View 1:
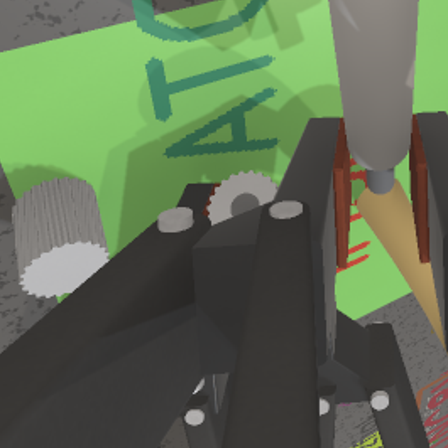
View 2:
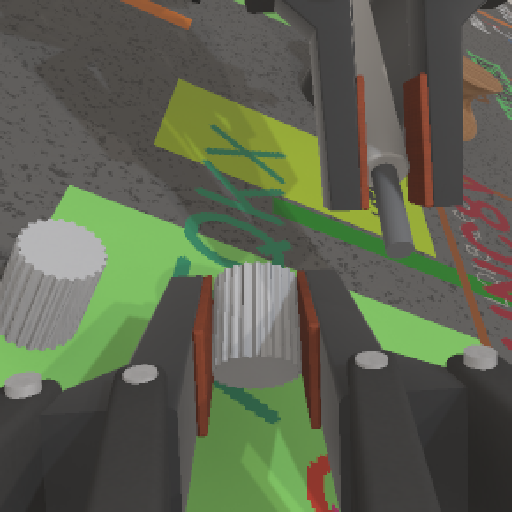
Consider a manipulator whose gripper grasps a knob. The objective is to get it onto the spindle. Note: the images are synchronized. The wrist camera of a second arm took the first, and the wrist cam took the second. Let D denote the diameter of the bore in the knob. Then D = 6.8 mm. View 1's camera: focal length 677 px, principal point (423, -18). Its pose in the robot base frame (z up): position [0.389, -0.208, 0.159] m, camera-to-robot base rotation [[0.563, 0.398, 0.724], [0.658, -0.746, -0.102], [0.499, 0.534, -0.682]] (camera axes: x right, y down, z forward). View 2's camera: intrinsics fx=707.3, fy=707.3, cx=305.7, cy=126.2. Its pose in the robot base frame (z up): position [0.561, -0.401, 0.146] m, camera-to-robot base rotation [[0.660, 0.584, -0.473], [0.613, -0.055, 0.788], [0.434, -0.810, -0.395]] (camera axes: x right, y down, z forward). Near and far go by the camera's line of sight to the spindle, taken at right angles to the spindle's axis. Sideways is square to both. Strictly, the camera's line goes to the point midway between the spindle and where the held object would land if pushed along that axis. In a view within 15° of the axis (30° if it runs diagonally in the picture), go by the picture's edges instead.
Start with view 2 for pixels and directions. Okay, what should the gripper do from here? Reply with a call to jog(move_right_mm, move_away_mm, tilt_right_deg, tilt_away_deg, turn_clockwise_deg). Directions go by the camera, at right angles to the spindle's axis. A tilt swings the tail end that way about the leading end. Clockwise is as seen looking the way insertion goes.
jog(31.8, 5.9, 2, -5, 0)
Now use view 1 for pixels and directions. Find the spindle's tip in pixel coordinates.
(380, 180)
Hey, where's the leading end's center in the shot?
(245, 207)
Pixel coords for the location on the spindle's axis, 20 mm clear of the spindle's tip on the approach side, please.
(381, 208)
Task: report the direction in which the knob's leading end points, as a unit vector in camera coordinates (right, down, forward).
[0.08, -0.51, -0.86]
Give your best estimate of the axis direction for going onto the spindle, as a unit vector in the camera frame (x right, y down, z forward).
[0.04, -0.59, -0.81]
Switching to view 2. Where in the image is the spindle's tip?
(400, 250)
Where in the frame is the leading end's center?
(256, 282)
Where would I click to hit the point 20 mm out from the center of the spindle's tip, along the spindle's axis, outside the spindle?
(417, 331)
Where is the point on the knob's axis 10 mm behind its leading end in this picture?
(256, 327)
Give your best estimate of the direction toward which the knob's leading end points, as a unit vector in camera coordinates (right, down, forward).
[-0.05, -0.77, 0.64]
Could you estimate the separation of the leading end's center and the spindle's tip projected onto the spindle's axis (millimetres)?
7.6
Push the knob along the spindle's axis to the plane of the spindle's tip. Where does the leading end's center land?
(255, 252)
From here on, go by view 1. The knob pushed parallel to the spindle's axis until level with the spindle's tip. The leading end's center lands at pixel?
(239, 196)
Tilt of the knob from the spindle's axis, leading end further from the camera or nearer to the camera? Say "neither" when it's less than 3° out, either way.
nearer
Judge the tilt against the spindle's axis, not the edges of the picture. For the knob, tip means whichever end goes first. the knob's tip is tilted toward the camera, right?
yes
